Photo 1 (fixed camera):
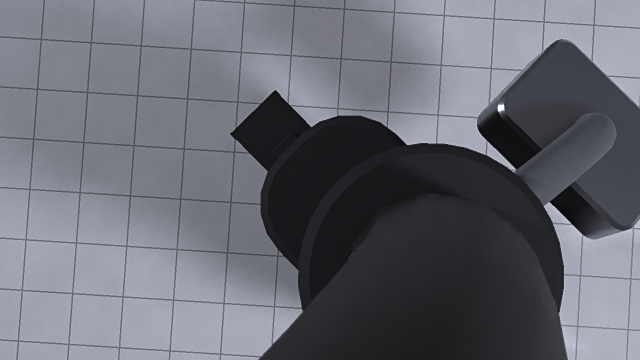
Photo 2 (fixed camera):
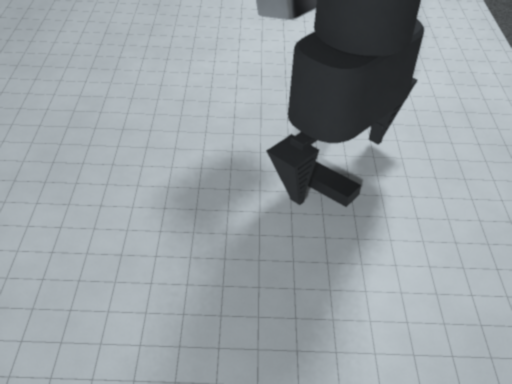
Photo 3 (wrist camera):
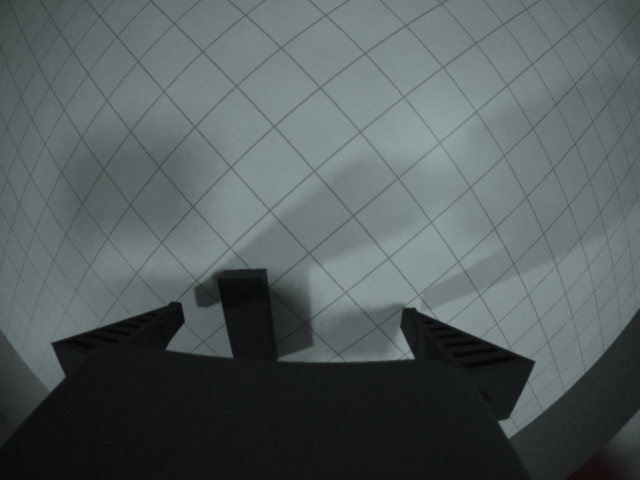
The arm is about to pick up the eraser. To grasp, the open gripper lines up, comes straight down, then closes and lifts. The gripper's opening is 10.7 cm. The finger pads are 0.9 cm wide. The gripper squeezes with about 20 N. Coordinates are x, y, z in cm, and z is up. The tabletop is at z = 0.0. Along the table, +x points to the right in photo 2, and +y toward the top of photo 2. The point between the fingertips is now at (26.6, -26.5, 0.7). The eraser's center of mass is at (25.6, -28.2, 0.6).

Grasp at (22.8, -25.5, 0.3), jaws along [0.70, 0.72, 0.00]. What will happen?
The fingers miss it, and close on air.
